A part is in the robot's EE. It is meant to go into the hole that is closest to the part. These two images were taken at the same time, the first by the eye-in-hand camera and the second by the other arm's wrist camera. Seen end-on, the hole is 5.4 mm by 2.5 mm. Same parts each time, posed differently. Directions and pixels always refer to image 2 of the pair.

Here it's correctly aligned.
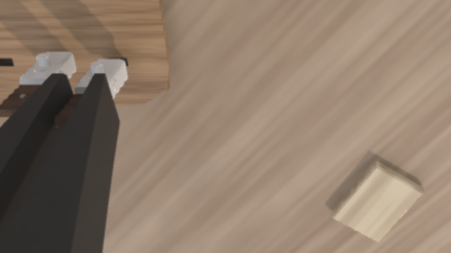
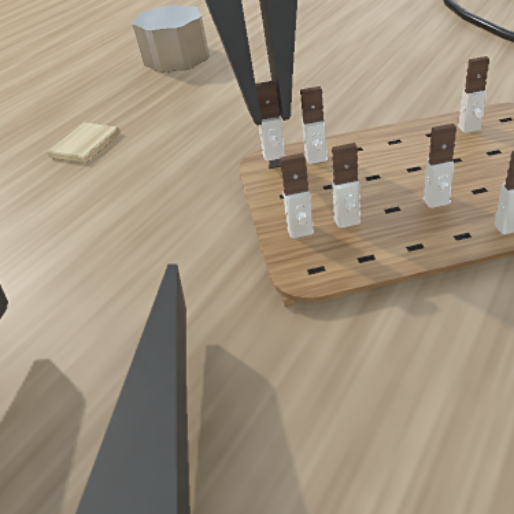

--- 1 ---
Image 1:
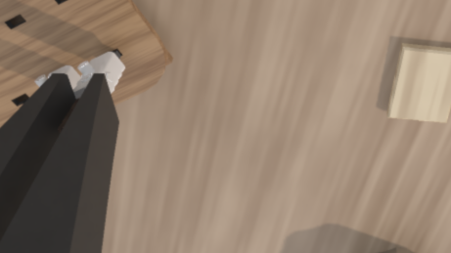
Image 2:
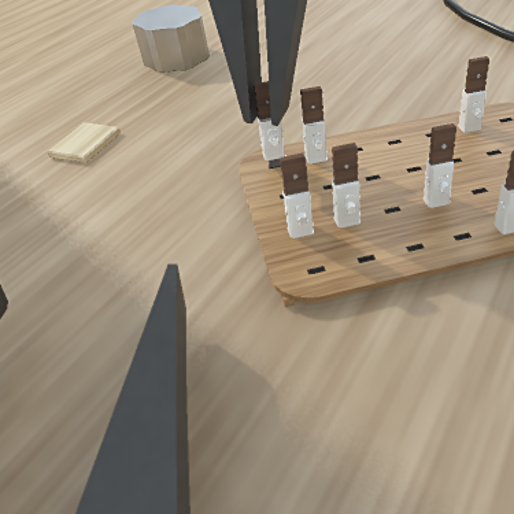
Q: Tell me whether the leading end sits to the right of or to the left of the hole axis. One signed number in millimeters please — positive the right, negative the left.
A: 0.0
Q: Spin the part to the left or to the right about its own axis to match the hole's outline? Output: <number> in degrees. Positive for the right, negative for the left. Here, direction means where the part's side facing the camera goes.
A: 0
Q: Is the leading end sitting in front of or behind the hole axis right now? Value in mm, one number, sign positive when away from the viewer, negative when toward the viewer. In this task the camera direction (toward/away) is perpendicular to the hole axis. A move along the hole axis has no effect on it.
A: 0.2
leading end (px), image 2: (275, 165)
